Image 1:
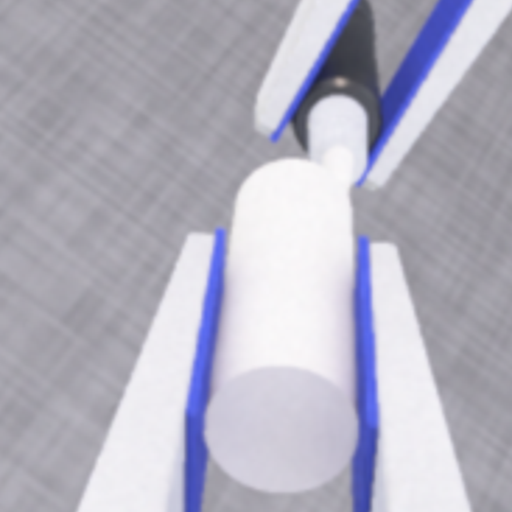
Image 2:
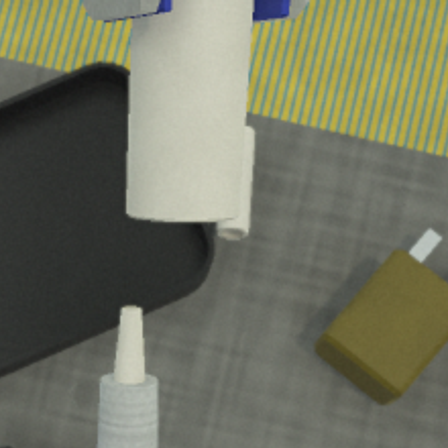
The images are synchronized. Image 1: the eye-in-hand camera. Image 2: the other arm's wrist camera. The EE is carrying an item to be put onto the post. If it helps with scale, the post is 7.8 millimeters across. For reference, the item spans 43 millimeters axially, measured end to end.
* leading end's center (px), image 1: x=293, y=211
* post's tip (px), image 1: x=338, y=189
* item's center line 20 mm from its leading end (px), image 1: x=288, y=297
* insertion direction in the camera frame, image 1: [0.07, -0.46, 0.89]
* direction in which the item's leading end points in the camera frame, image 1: [0.07, -0.46, 0.89]
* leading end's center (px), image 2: x=182, y=216
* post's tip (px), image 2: x=131, y=308
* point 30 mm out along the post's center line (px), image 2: x=139, y=30
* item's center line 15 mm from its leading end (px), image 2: x=188, y=74
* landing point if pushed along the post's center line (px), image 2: x=177, y=308
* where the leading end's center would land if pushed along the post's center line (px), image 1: x=295, y=174
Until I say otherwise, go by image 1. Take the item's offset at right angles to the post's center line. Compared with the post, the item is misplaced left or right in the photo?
Left
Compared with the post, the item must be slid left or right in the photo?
Right
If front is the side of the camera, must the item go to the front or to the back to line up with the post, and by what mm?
To the back, 2 mm.
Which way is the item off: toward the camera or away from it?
Toward the camera, 2 mm.
